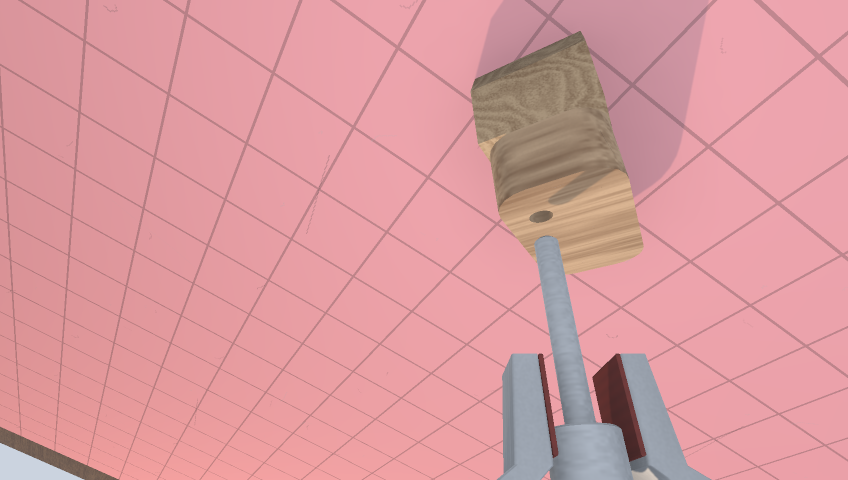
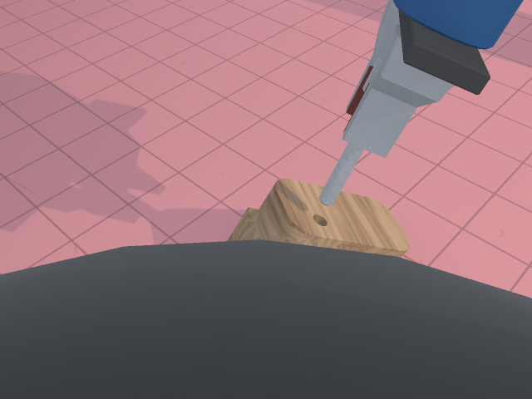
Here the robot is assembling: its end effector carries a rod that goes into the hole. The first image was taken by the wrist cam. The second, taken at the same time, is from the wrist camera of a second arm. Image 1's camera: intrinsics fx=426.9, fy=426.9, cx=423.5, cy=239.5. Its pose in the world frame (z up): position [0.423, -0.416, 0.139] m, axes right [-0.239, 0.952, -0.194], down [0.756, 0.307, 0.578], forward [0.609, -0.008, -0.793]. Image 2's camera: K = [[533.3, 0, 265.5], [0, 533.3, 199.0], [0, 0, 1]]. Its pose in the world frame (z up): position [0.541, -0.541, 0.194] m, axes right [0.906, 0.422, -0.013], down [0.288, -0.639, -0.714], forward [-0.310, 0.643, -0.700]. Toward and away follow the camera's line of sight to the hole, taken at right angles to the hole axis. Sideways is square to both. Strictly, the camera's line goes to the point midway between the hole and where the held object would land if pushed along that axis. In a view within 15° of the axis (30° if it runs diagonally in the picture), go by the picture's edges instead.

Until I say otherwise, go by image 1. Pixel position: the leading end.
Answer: (545, 240)
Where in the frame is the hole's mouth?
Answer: (541, 216)
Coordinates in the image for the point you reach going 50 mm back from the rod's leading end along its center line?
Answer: (578, 416)
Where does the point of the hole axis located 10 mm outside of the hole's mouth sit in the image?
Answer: (547, 244)
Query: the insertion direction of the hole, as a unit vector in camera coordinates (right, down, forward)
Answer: [-0.05, -0.88, 0.47]
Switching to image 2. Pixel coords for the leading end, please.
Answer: (325, 202)
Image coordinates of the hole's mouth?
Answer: (320, 220)
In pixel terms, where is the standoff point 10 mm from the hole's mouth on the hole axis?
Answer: (331, 204)
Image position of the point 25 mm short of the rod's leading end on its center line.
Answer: (350, 156)
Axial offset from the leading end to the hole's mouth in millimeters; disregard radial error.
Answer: 10.1 mm
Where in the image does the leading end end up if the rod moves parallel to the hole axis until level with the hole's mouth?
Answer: (313, 218)
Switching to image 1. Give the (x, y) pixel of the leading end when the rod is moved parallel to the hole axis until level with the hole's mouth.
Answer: (539, 211)
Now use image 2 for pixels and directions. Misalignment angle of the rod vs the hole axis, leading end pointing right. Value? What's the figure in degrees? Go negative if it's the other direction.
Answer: 6
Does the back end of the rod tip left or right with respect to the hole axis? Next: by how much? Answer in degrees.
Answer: Left, 6°
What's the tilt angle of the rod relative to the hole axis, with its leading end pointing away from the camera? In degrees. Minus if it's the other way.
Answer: 5
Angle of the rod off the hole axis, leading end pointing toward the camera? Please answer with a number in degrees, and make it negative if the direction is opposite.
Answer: -5
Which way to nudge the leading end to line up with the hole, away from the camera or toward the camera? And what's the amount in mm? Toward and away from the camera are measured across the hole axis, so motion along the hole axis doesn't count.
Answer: Away, 2.1 mm
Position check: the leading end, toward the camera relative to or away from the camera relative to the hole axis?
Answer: Toward
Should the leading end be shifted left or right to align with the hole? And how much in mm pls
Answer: Right, 2.9 mm
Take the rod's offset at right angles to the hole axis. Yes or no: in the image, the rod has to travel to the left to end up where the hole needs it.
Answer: No
